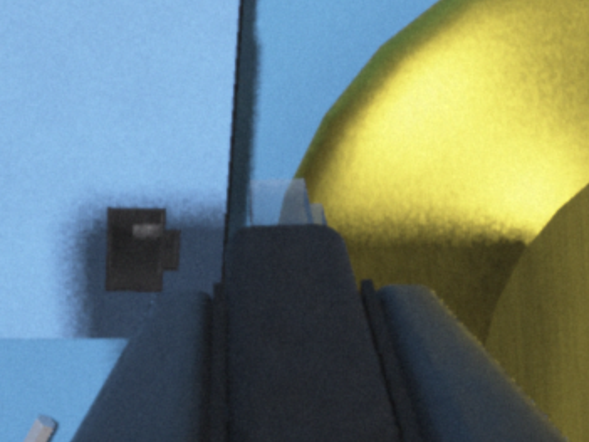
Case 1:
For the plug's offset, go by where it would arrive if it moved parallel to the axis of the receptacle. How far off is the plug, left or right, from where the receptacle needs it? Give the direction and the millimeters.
18.9 mm right
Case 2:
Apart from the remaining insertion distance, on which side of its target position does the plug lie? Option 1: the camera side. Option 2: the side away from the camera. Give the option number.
1
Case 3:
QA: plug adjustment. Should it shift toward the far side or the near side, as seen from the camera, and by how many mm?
Far side, 11.2 mm
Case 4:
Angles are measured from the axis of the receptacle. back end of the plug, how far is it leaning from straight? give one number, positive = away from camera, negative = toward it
-3°
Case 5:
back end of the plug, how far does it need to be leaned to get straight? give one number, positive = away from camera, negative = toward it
+3°
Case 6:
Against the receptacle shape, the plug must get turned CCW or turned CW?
CW
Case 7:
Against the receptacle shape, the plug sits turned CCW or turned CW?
CCW
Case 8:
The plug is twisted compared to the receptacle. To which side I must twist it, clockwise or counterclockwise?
Clockwise
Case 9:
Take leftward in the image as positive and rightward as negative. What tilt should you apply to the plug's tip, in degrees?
3°
